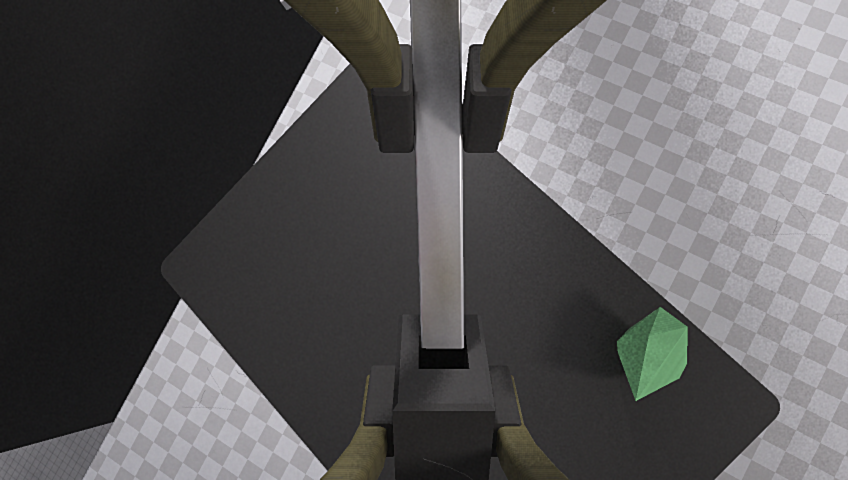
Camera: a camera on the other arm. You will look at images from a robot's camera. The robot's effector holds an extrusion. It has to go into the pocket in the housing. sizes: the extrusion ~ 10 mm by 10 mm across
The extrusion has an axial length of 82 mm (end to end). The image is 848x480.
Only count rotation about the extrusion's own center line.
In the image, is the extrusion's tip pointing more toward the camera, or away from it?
away
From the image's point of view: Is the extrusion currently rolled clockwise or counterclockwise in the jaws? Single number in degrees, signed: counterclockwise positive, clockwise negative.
-4
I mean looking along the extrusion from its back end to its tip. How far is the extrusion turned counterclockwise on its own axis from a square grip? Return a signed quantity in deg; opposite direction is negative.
-4
